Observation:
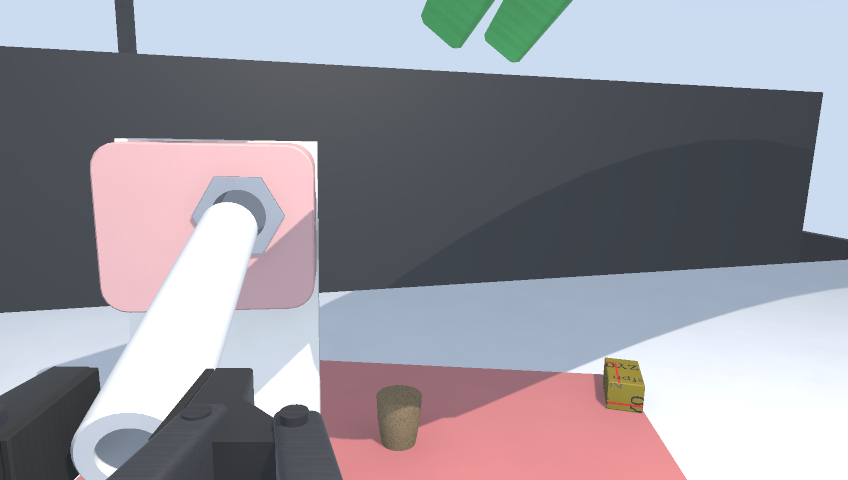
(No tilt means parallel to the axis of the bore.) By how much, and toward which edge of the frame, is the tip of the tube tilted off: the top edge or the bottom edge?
11° toward the top edge
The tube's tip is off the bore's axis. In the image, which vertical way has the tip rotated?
Up
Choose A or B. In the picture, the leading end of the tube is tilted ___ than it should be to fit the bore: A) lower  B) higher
B
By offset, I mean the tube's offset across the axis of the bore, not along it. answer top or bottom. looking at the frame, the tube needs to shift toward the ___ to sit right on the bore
top
